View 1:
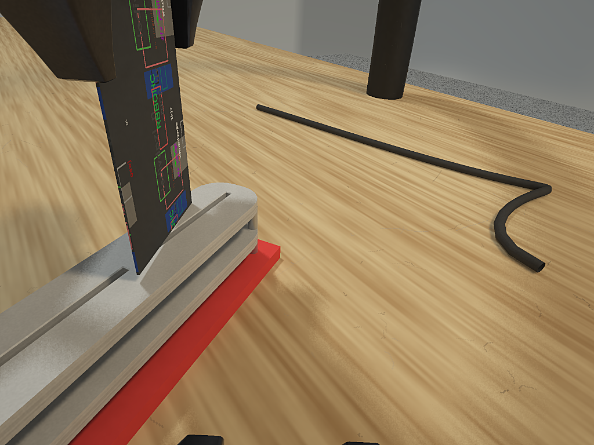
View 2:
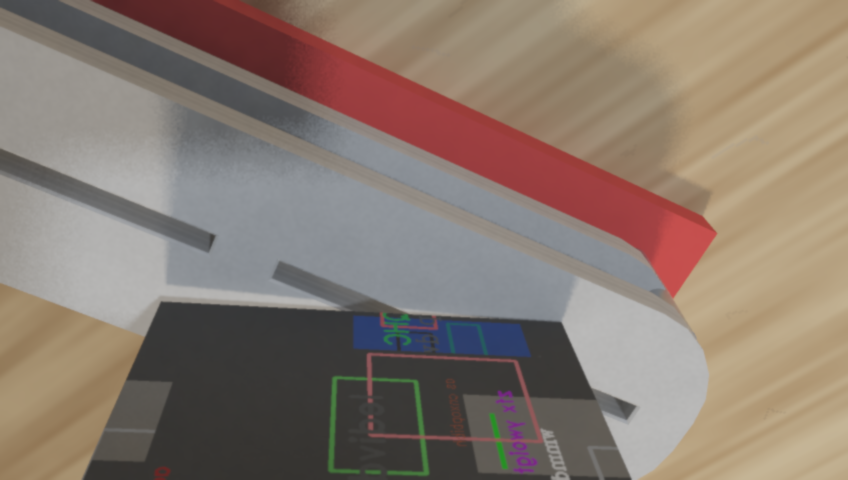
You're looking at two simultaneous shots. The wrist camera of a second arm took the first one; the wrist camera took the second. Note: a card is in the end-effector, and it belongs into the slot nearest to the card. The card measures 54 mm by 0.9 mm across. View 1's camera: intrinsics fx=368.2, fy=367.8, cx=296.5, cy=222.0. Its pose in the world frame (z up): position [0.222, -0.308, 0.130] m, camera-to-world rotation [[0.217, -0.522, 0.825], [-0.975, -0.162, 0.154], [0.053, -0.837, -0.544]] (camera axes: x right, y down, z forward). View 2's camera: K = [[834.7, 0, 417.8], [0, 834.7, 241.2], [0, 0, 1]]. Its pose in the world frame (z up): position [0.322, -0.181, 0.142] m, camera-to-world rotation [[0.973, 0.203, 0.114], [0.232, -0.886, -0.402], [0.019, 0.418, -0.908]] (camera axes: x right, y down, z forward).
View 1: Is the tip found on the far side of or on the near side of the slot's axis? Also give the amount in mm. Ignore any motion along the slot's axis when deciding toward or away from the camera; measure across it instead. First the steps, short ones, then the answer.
View 1: tip at (168, 233), slot at (192, 219)
View 2: tip at (365, 314), slot at (462, 346)
Let g be the gap along the axis, d the offset away from view 1's camera, and s the offset to the right in view 1
s ≈ -9.9 mm
In view 1 it looks -4.6 mm out along the axis: 0.85 g + 0.53 d + 0.02 s = -4.6
In view 2 it looks -12.3 mm across the axis (right is positive): 0.98 d + 0.19 s = -12.3
Solving: g = 1.5 mm, d = -10.6 mm
Answer: 10.6 mm to the near side

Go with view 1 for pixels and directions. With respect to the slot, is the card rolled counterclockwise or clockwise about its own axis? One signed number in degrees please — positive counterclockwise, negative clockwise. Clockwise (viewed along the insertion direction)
+20

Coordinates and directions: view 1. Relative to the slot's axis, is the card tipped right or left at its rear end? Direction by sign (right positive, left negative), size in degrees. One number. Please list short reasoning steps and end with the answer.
Tip at (168, 233)
50 mm back along its center line: (149, 105)
If it were straight, that would be at (147, 107)
The difference has a component of 1.8 px right
At about 3.25 px/mm, that's 1.8 / 3.25 = 0.6 mm
Its rear end leans asin(0.6 / 50) = 1° that way, so its tip points left
Answer: +1

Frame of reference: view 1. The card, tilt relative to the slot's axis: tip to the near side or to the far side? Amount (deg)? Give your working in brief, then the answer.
If it were straight, the card would be seen about 56° from end-on
It's seen about 59° from end-on
Its rear end leans 59 - 56 = 3° to the far side, so its tip points to the near side
Answer: 3° to the near side

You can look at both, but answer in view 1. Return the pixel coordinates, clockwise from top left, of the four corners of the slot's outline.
(141, 253), (225, 191), (230, 193), (147, 255)

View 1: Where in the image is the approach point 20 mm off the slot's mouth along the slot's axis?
(187, 177)

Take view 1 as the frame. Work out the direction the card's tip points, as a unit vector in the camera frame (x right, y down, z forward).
[-0.05, 0.86, 0.50]

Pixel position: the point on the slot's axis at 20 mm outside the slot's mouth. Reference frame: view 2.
(473, 436)

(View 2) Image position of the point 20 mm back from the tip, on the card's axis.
(367, 400)

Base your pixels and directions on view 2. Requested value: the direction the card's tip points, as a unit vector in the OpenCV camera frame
[-0.07, -0.41, 0.91]

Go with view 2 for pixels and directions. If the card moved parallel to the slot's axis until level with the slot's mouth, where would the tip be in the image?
(366, 308)

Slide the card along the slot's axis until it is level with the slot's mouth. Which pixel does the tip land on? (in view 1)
(169, 236)

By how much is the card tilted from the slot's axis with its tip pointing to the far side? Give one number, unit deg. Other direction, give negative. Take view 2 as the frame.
0

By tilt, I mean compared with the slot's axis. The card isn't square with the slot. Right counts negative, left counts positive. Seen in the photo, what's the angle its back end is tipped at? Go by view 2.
-3°

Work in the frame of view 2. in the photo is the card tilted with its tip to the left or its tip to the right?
left
